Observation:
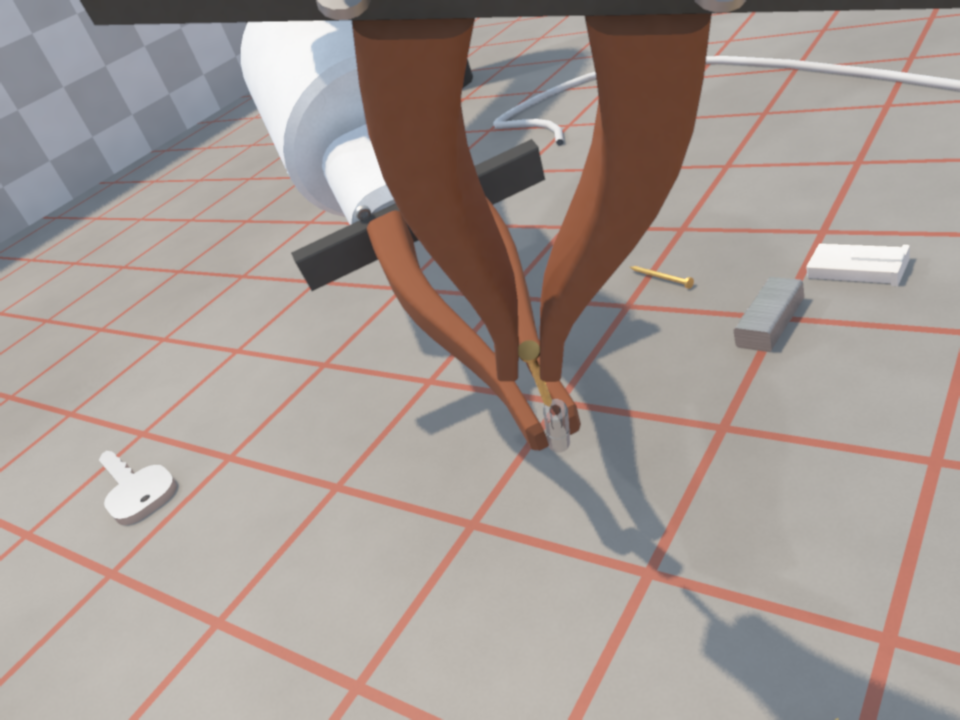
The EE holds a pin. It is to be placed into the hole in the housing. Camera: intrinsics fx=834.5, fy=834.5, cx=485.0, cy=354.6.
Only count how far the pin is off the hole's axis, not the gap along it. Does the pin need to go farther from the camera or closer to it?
Farther from the camera, by 1.3 mm.

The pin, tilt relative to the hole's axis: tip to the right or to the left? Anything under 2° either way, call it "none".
Right

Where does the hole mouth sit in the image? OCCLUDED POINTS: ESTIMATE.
(555, 410)

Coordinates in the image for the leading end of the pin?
(549, 406)

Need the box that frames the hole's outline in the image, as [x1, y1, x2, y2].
[549, 404, 561, 415]

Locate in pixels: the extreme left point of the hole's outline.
(549, 410)

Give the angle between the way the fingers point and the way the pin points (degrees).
9

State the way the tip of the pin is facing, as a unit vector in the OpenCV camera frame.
[0.20, 0.42, 0.88]

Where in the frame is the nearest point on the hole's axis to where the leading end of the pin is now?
(554, 400)

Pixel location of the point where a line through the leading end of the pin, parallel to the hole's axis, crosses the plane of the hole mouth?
(550, 415)
